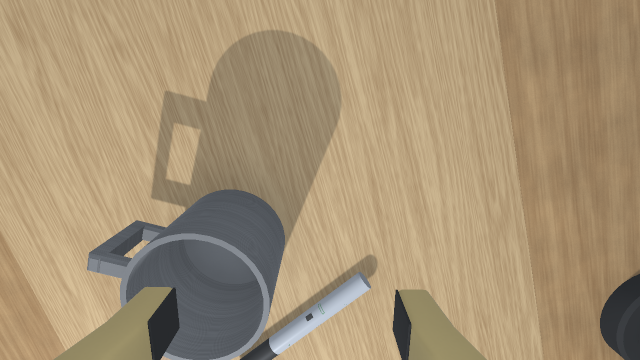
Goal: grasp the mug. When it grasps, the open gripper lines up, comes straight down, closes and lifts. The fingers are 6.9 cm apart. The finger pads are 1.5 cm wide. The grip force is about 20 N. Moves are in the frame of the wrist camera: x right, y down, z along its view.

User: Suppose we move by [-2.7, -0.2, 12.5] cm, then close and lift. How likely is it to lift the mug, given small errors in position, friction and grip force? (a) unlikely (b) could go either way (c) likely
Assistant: c

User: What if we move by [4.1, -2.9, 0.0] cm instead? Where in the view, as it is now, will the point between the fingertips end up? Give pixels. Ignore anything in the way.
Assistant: [414, 217]

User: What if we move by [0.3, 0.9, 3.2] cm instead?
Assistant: [301, 301]
